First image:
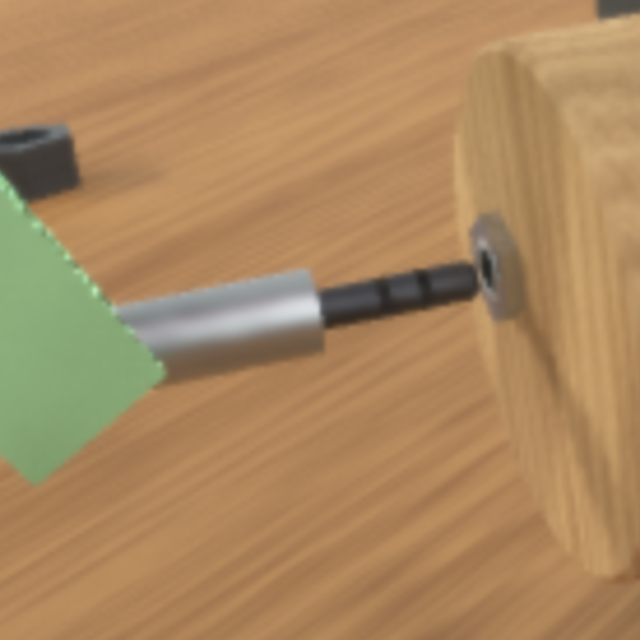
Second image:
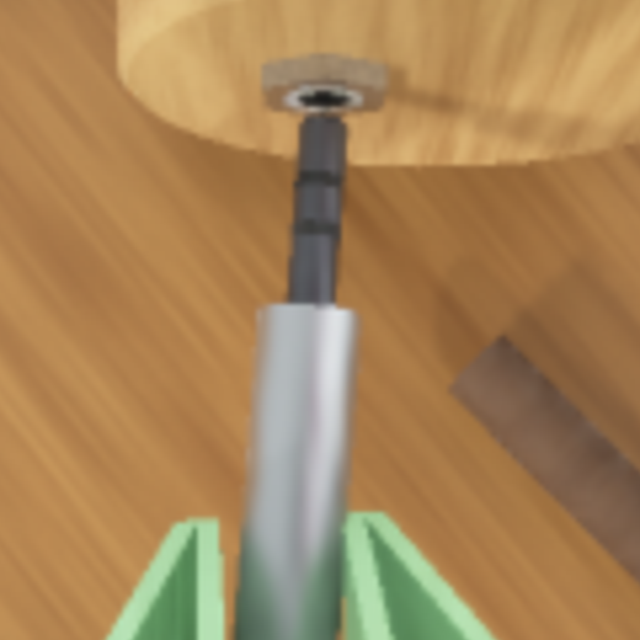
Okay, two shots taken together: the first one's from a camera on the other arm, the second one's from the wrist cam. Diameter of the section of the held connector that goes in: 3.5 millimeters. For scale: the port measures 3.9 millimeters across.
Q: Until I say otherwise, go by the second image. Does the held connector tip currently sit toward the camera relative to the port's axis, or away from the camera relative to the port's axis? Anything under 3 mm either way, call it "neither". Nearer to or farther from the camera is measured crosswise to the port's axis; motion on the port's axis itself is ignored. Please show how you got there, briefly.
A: The second image: leading end at (324, 118), port at (324, 99)
The first image: leading end at (475, 278), port at (487, 269)
Let g be the gap along the axis, d the offset away from the second image's camera, and s the offset to the right in the second image
s ≈ 0.0 mm
In the second image it looks 1.3 mm out along the axis: 0.96 g + 0.29 d = 1.3
In the first image it looks 0.5 mm across the axis (down is positive): 0.96 d + 0.29 s = 0.5
Solving: g = 1.2 mm, d = 0.5 mm
So: neither
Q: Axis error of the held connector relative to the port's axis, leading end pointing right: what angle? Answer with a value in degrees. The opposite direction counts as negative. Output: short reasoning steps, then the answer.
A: Leading end at (324, 118)
30 mm back along its center line: (293, 543)
If it were straight, that would be at (323, 544)
The difference has a component of 30.5 px left
At about 14.5 px/mm, that's 30.5 / 14.5 = 2.1 mm
Its back end leans asin(2.1 / 30) = 4° that way, so its leading end points right
So: 4
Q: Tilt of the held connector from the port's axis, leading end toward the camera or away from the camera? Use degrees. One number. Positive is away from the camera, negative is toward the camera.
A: 0
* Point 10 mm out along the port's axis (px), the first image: (375, 294)
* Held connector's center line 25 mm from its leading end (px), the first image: (185, 337)
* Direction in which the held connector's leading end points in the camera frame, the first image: [0.95, -0.20, 0.22]
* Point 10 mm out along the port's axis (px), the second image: (323, 239)
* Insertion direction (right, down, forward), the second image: [0.00, -1.00, 0.08]
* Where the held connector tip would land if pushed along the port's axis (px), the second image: (324, 101)
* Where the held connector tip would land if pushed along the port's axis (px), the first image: (488, 275)
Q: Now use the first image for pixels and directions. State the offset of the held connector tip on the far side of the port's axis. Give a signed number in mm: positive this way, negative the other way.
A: 0.1
